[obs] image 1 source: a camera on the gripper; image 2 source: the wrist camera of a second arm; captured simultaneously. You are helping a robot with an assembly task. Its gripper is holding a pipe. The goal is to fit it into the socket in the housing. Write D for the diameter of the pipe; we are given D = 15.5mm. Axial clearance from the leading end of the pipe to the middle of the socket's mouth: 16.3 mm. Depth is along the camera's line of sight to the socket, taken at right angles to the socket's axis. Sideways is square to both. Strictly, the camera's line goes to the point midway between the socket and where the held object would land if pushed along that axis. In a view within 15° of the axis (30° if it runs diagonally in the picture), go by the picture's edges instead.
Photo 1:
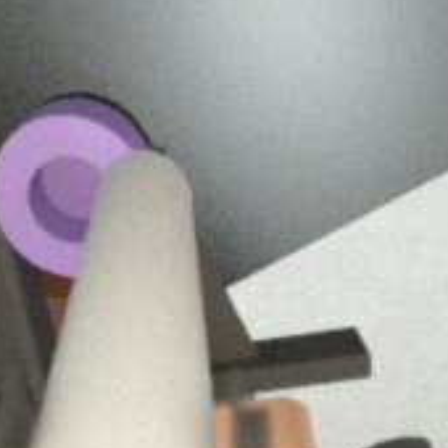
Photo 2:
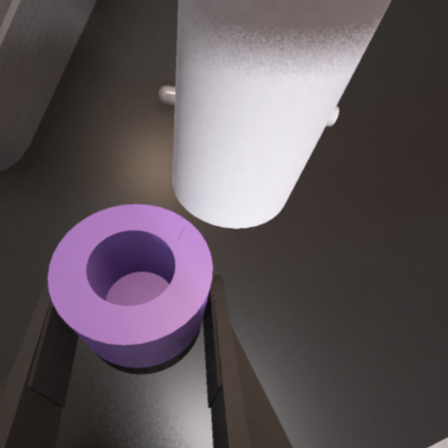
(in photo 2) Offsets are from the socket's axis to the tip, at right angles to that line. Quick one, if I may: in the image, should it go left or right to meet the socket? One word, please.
left
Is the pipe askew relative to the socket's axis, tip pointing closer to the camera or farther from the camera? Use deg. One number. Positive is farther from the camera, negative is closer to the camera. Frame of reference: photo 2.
0.2
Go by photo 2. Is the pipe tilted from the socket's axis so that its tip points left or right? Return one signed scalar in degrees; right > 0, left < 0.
-2.0
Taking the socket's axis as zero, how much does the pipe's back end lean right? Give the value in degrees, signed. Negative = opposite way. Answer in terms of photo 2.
2.0
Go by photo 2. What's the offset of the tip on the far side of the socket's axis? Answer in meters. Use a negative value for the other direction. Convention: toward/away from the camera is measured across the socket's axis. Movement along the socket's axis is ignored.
0.0026
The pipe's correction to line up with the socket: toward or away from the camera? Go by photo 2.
Toward
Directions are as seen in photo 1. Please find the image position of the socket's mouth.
(71, 201)
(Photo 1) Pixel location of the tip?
(144, 198)
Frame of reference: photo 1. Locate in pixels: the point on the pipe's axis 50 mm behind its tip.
(135, 323)
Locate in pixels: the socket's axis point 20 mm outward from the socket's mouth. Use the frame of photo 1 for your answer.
(55, 235)
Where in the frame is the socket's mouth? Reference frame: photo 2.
(131, 265)
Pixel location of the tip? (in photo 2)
(229, 182)
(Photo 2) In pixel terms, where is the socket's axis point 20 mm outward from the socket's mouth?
(107, 174)
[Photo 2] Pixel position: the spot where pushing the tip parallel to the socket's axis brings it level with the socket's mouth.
(214, 252)
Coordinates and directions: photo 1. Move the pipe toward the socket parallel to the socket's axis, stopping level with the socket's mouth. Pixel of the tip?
(149, 173)
